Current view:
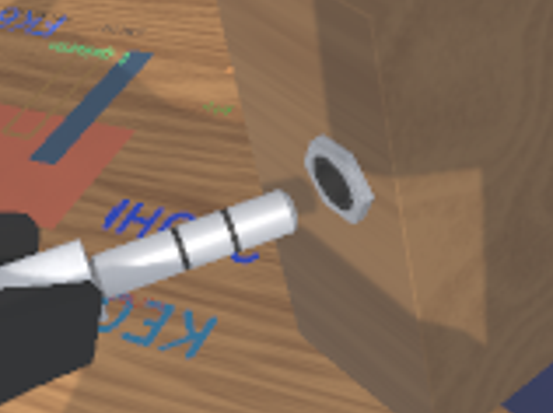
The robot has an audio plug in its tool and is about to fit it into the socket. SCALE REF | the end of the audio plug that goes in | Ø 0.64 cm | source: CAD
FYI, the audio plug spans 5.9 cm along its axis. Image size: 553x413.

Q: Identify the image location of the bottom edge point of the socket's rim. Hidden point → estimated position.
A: (344,202)
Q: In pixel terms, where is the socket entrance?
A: (332,183)
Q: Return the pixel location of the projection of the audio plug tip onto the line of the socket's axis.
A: (292,208)
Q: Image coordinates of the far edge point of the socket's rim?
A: (325,188)
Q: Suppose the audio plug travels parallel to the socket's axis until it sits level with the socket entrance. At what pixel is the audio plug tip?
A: (332,183)
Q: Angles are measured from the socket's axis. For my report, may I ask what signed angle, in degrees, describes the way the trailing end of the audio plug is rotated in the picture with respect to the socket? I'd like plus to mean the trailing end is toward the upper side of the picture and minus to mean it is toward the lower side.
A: +12.7°
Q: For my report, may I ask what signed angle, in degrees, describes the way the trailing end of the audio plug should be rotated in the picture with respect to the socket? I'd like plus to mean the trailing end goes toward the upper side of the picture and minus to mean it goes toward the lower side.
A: -12.7°
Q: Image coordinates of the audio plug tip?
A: (292,208)
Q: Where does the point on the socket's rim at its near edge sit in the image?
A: (340,178)
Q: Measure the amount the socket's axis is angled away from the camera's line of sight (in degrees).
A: 66.6°
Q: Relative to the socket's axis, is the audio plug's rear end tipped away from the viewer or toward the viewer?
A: away
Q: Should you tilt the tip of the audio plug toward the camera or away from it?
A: away
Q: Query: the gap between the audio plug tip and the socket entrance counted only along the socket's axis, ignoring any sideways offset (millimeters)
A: 7.3 mm
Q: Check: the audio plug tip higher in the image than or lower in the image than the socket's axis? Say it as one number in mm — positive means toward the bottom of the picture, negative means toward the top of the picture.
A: -0.1
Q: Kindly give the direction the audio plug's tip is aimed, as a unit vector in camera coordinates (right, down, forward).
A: [0.90, -0.32, 0.31]
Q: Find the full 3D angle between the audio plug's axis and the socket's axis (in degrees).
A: 18.2°
